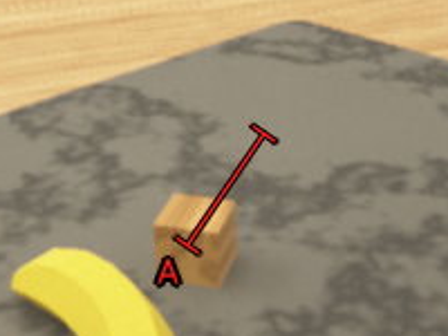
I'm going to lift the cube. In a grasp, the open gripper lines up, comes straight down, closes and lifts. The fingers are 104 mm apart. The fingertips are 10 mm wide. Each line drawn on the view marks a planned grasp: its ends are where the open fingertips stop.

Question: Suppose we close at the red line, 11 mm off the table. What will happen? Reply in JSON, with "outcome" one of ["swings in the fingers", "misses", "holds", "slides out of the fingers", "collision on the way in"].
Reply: {"outcome": "collision on the way in"}
